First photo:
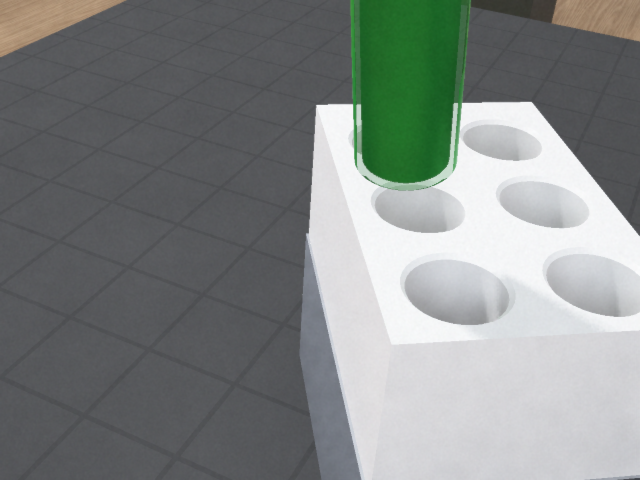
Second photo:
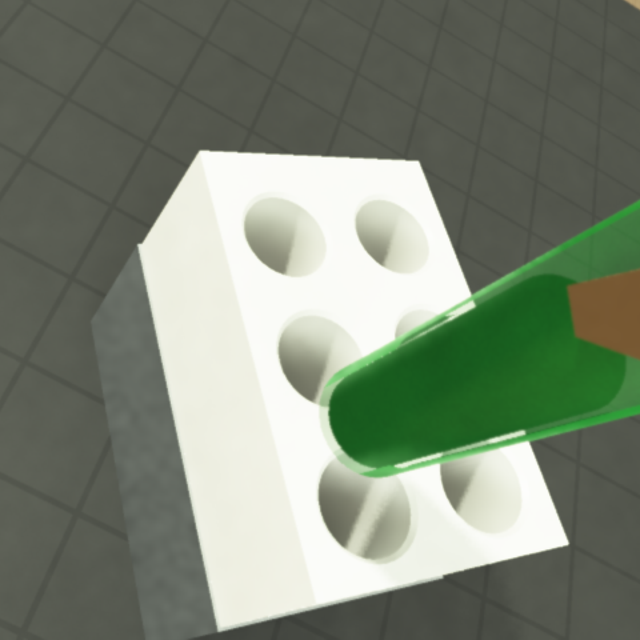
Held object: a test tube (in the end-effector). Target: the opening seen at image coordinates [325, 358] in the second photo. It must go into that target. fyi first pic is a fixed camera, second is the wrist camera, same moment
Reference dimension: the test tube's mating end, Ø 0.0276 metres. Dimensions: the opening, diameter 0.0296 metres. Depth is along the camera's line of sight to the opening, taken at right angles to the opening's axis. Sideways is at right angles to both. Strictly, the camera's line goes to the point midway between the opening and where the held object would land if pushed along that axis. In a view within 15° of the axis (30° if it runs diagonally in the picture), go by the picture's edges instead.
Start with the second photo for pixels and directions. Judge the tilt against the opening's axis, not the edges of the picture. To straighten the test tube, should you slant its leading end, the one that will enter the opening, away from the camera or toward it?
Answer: toward
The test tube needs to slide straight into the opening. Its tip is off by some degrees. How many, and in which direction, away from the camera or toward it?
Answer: 9 degrees, away from the camera.
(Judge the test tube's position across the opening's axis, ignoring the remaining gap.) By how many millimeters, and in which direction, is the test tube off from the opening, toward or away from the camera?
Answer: 25.0 mm toward the camera
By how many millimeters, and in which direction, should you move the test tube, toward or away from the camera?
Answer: 25.0 mm away from the camera
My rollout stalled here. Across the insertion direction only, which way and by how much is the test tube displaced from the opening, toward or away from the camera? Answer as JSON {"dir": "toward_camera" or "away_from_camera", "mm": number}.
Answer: {"dir": "toward_camera", "mm": 25.0}
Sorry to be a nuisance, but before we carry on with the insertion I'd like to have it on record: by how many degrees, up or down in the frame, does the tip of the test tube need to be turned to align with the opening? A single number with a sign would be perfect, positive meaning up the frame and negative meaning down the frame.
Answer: -3°
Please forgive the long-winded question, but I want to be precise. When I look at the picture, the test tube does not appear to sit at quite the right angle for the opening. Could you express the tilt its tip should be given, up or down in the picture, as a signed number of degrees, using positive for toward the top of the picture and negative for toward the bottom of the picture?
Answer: -3°
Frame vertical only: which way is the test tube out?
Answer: Toward the bottom
